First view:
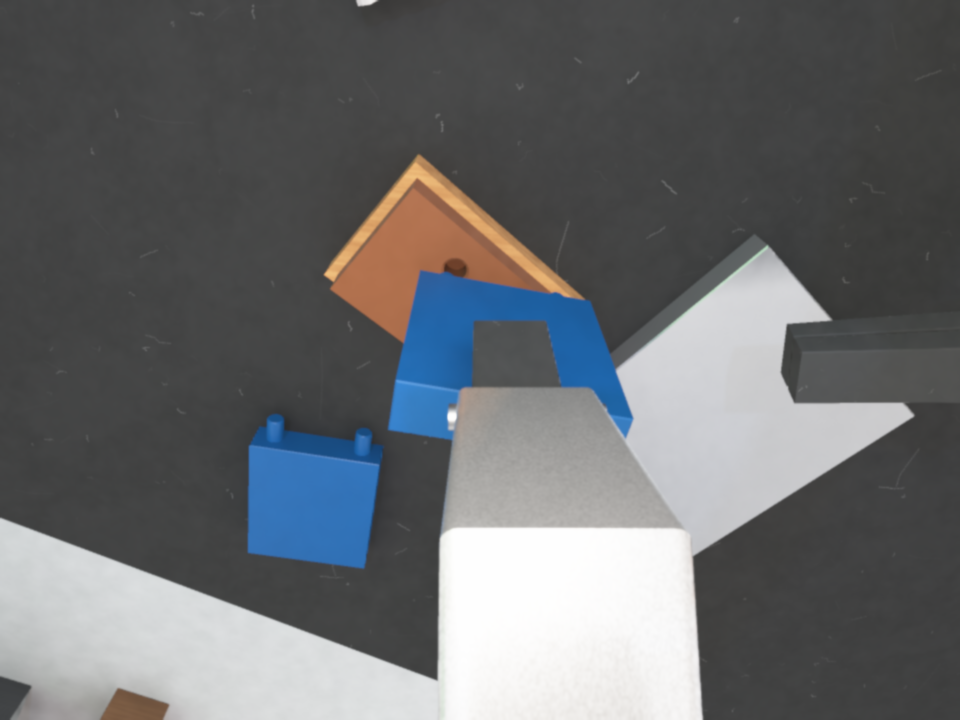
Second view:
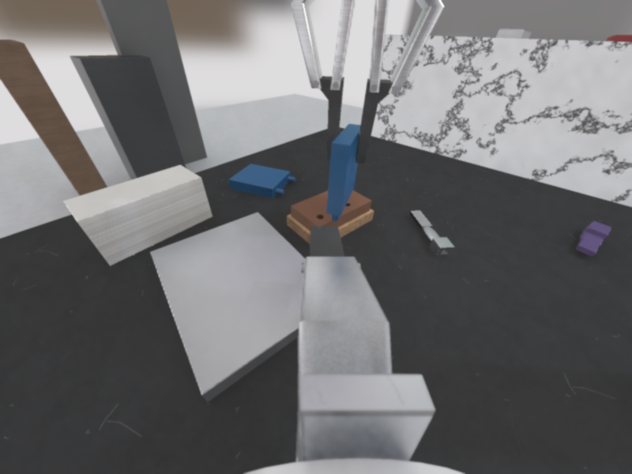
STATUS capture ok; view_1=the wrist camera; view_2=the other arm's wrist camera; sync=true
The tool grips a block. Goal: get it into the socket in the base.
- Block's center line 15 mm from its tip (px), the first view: (501, 308)
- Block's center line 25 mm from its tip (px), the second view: (342, 189)
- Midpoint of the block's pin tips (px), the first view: (500, 291)
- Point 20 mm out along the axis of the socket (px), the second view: (335, 194)
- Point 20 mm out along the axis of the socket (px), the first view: (497, 329)
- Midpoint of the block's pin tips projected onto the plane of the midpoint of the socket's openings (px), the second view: (339, 211)
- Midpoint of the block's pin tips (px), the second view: (339, 209)
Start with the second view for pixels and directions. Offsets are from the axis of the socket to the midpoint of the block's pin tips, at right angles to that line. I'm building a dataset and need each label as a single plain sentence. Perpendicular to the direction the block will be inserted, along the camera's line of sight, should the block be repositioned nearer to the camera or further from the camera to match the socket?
It should be repositioned further from the camera.
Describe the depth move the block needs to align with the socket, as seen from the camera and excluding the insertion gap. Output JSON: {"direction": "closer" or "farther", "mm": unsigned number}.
{"direction": "farther", "mm": 1.4}
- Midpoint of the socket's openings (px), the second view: (333, 209)
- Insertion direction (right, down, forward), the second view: [-0.03, 0.77, 0.63]
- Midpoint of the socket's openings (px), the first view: (496, 304)
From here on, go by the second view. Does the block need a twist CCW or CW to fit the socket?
It needs a 30.4° twist CW.
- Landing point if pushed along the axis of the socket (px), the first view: (500, 288)
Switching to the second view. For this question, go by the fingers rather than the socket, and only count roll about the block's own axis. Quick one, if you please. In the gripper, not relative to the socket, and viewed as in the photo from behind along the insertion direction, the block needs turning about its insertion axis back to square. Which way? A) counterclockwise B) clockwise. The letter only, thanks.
A
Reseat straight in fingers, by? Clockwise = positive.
-11.1°
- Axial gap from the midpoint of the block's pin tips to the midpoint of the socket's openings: 2.4 mm
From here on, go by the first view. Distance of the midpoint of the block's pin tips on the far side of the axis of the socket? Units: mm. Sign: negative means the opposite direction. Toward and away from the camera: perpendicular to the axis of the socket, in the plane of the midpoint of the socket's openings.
-6.4
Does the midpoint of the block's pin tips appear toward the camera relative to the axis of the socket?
Yes
